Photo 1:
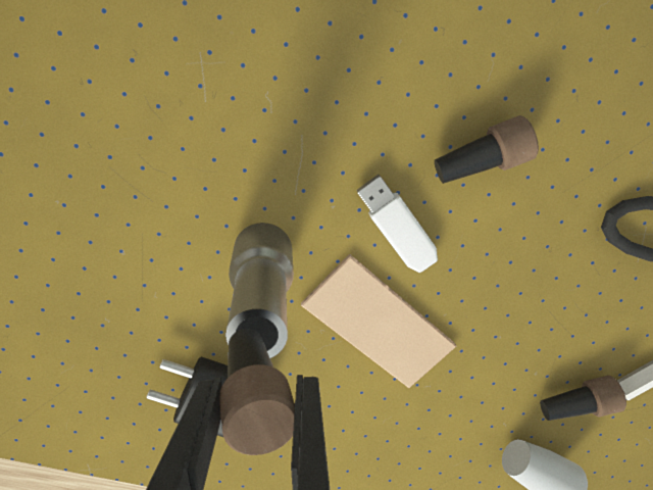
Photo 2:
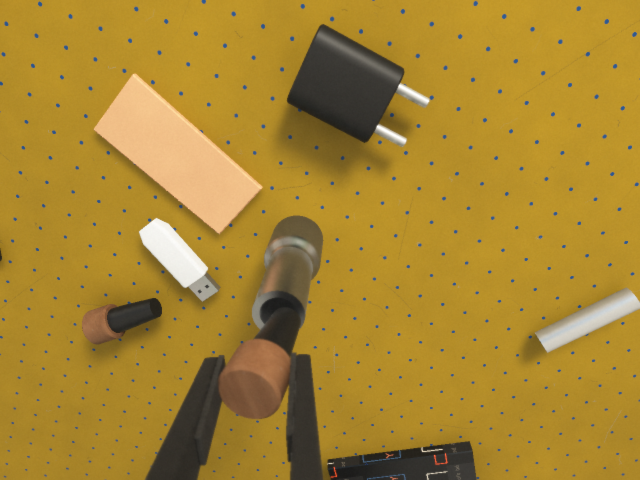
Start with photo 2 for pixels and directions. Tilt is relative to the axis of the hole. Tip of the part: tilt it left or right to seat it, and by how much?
Left by 9°
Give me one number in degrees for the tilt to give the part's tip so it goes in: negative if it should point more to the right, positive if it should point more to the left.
+9°
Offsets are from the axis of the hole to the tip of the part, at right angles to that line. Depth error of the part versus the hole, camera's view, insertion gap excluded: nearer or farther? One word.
nearer
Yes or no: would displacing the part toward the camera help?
No
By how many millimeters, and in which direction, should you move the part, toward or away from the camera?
0.9 mm away from the camera
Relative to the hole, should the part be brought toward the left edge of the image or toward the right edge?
It should be brought toward the left edge.
